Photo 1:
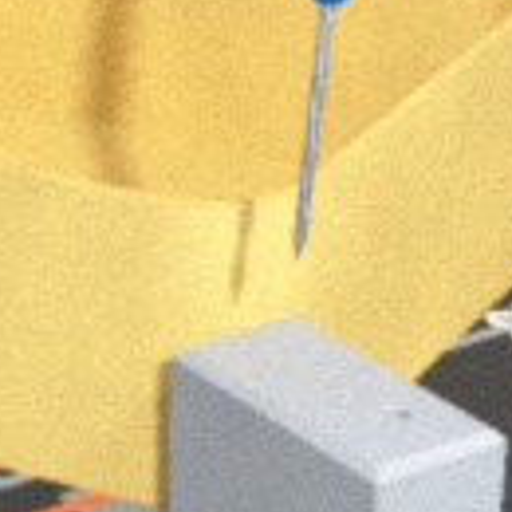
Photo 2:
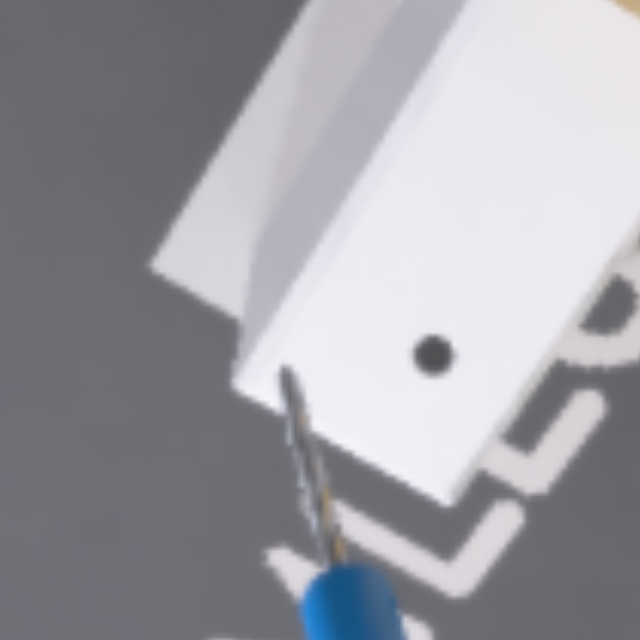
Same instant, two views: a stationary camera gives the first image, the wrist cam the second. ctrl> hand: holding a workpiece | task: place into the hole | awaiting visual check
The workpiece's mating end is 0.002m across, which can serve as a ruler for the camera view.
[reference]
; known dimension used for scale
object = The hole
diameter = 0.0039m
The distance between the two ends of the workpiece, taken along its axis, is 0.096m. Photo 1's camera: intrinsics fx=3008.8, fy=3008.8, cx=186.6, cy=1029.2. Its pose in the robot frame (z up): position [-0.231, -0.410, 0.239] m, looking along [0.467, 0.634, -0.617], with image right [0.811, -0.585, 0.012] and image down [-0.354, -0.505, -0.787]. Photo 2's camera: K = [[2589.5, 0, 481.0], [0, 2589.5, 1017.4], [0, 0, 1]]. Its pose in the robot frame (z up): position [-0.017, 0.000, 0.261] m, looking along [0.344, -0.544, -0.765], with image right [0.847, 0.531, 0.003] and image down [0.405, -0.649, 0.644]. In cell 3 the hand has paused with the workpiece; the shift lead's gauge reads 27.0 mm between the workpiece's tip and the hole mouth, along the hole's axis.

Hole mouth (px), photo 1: (395, 413)
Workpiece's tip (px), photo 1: (297, 260)
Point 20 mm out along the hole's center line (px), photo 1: (403, 288)
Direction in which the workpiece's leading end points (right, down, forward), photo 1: [-0.10, 0.87, 0.48]
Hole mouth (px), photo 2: (435, 356)
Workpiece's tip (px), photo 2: (283, 365)
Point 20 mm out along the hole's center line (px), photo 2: (432, 457)
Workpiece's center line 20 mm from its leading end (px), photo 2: (315, 485)
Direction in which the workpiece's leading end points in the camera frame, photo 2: [-0.18, -0.65, 0.74]
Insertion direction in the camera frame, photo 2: [0.00, -0.64, 0.77]
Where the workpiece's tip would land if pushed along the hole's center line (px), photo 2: (299, 231)
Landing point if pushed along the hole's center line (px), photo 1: (290, 432)
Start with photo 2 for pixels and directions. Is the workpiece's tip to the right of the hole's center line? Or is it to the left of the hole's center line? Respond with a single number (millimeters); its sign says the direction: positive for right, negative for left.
-13.3
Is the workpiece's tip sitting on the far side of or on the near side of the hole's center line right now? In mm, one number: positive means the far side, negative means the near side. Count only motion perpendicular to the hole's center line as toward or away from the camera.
-11.1
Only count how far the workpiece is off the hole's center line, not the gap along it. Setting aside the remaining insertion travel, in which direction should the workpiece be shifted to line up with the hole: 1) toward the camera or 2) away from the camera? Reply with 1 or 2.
2
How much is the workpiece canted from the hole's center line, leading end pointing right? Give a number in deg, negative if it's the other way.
-10
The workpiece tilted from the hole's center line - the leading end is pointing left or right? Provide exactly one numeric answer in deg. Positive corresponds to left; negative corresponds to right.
+10
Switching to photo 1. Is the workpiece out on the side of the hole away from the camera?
No
